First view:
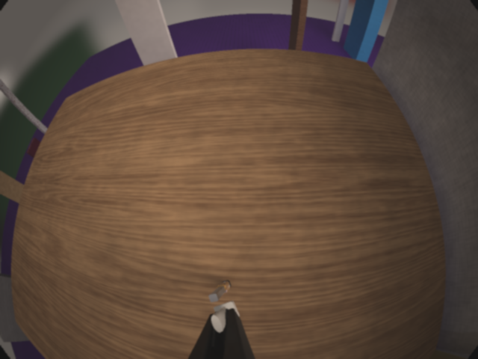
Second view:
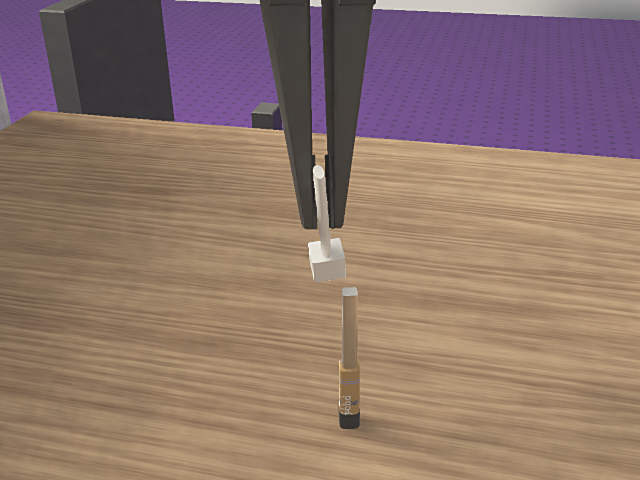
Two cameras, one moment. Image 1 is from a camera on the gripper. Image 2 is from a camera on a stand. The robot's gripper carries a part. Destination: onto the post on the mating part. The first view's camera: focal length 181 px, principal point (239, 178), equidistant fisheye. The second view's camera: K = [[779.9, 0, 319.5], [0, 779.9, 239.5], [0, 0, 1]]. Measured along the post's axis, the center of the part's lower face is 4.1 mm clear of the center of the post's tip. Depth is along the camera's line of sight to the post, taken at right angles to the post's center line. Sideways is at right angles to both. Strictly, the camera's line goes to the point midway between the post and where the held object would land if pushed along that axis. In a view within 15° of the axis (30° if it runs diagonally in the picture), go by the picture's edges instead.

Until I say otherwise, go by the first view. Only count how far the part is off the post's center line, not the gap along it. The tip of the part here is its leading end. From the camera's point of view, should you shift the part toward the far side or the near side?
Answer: The near side
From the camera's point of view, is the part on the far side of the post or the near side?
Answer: The far side
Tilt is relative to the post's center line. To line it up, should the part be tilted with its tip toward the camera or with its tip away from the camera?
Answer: Tilt it 9° with its tip toward the camera.
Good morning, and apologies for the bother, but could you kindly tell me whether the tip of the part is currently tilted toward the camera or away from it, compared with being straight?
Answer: Away
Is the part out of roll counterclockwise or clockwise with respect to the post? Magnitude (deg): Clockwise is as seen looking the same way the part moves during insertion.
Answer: Counterclockwise, 5 degrees
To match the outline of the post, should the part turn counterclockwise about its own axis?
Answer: No
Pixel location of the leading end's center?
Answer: (227, 311)
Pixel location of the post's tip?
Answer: (213, 298)
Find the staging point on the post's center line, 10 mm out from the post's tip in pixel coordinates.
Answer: (211, 300)
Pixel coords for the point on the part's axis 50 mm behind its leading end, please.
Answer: (219, 320)
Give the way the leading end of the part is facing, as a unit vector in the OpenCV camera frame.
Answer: [0.05, 0.56, 0.82]
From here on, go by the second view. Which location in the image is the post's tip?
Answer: (349, 291)
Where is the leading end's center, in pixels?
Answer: (328, 269)
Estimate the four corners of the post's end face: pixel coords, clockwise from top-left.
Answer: (341, 287), (356, 287), (358, 295), (342, 296)
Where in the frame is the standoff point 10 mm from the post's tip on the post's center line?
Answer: (349, 275)
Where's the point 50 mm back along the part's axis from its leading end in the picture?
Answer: (320, 192)
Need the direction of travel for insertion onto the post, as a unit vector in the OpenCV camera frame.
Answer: [0.02, 0.87, 0.49]
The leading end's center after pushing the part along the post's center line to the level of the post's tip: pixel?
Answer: (328, 276)
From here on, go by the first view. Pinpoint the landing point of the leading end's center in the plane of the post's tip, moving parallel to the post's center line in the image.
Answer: (228, 310)
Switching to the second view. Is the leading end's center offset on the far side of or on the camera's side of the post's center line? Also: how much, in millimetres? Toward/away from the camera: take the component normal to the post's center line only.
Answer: Far side, 14.5 mm
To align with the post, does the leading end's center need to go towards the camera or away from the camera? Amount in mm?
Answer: Towards, 14.5 mm
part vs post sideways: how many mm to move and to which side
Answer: 11.2 mm, right
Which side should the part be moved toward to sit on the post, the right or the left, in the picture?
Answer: right
